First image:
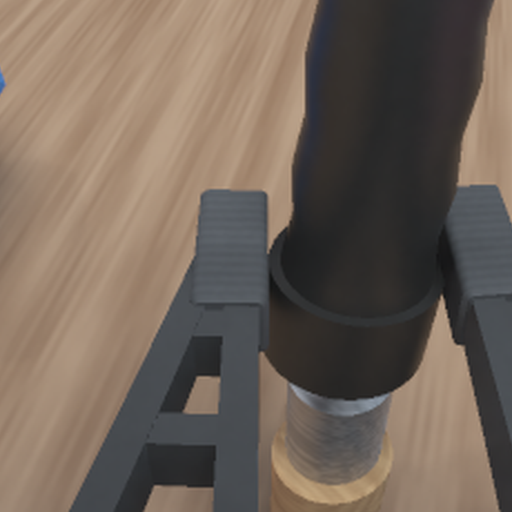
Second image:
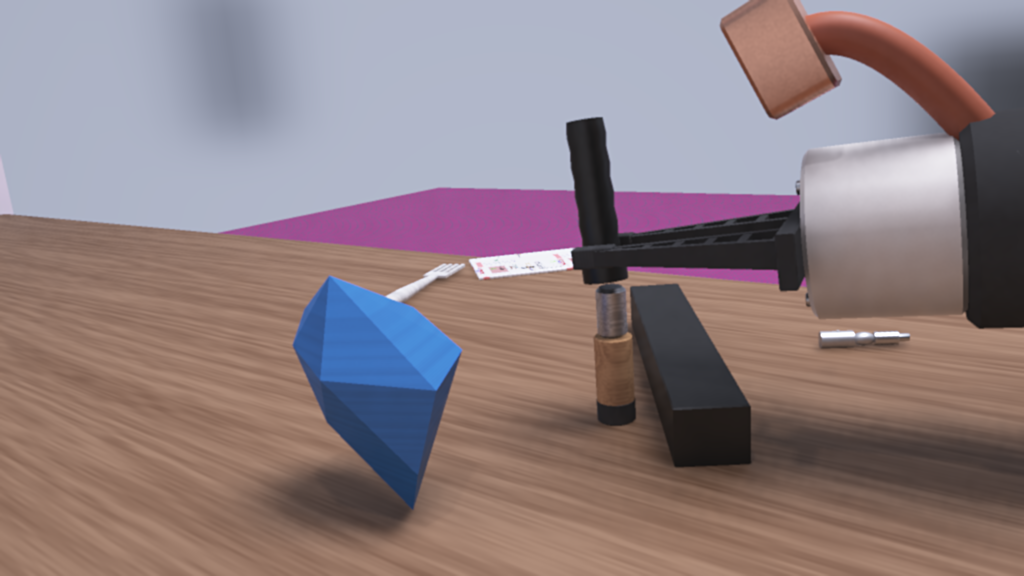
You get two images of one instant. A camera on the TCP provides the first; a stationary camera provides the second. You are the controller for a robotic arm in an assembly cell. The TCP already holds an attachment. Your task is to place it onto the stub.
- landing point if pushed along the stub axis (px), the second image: (606, 286)
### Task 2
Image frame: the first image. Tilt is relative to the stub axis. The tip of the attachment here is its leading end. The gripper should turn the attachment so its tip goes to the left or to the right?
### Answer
So the tip goes to the right.
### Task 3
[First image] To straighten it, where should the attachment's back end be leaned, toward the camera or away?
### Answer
It should be leaned toward the camera.
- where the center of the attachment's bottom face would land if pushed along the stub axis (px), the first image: (341, 351)
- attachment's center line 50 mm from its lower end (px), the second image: (589, 156)
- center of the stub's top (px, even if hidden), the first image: (343, 363)
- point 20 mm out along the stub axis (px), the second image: (607, 237)
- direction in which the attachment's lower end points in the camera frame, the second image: [0.15, 0.98, 0.11]
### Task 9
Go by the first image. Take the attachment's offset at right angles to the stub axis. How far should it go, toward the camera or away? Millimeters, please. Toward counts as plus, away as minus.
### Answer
+1.6 mm
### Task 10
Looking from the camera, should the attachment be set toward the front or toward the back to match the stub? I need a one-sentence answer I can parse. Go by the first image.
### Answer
It should be set toward the front.
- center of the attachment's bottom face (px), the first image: (342, 339)
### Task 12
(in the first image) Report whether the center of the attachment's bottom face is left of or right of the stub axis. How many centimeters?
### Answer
left, 0.04 cm
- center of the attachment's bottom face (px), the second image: (606, 280)
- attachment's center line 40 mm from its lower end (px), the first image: (403, 11)
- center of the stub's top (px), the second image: (610, 286)
